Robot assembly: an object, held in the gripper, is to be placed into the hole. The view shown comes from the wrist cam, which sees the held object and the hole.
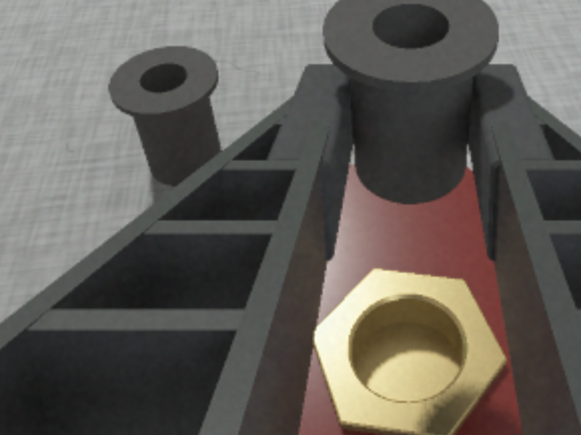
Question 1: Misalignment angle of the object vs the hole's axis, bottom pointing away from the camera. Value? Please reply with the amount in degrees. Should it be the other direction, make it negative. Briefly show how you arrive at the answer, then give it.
If it were straight, the object would be seen about 44° from end-on
It's seen about 44° from end-on
Its tail end leans 44 - 44 = 0°
Answer: 0
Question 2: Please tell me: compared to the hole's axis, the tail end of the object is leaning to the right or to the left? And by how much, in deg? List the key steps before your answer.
Bottom at (410, 161)
30 mm back along its center line: (410, 34)
If it were straight, that would be at (410, 34)
The difference has a component of 0.0 px to the right
At about 6.06 px/mm, that's 0.0 / 6.06 = 0.0 mm
Its tail end leans asin(0.0 / 30) = 0° that way
Answer: 0°
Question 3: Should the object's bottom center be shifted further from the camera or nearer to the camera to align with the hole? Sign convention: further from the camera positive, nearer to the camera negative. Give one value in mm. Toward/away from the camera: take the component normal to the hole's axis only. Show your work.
Bottom at (410, 161), hole at (407, 344)
Gap along the axis ≈ 41.4 mm
Pushed straight in, it lands at (410, 289)
Its miss has a component of 55.9 px further from the camera
Scale that way ≈ 4.02 px/mm
Offset = 55.9 / 4.02 = 13.9 mm
Answer: -13.9
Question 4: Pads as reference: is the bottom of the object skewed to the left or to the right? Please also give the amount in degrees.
0°
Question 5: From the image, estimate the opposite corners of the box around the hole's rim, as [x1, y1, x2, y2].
[351, 296, 463, 399]
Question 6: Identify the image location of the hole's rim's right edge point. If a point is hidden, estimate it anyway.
(463, 344)
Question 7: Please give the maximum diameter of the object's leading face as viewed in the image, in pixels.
111 px
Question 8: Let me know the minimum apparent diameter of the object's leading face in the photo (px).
81 px
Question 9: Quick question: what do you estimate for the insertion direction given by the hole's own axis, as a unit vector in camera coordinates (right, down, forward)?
[0.00, 0.77, 0.64]
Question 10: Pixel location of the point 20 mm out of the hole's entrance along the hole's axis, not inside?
(407, 289)
